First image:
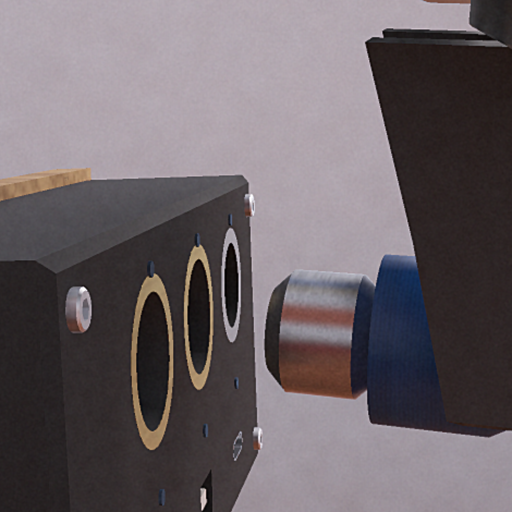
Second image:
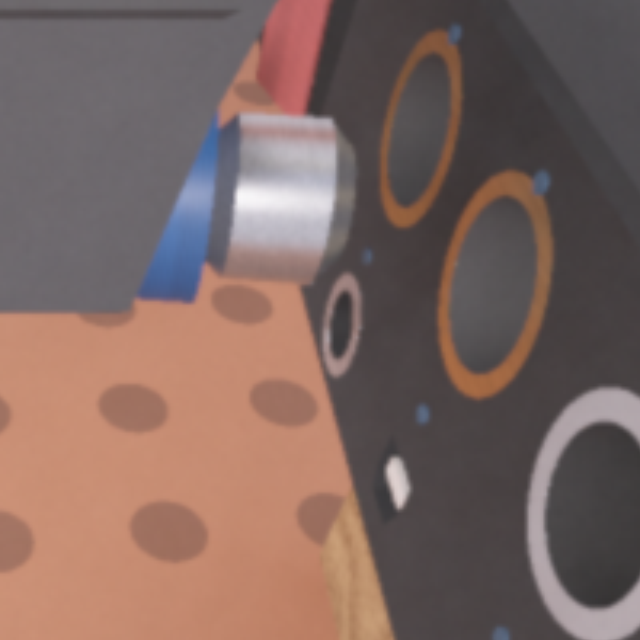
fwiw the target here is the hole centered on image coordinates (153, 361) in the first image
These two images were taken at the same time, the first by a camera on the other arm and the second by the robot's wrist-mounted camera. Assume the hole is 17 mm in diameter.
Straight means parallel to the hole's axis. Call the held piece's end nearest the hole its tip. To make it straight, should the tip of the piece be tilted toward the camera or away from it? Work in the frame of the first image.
The tip should be tilted 4° toward the camera.
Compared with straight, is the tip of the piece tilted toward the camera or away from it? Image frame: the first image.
The tip is tilted 4° away from the camera.
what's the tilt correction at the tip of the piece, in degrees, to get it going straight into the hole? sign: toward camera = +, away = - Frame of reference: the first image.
+4°
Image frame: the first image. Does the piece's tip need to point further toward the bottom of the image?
Yes
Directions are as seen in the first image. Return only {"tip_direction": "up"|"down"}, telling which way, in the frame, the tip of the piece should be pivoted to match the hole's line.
{"tip_direction": "down"}
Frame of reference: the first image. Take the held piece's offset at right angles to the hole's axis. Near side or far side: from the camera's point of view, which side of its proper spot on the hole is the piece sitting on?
Far side
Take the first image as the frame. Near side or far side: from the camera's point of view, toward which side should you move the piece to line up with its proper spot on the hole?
Near side
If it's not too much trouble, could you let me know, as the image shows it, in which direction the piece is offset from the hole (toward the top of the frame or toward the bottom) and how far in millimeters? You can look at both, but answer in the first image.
Toward the top of the frame, 4.1 mm
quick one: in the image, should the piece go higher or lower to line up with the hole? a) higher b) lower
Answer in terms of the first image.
b
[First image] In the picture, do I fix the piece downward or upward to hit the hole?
Fix it downward in the picture.
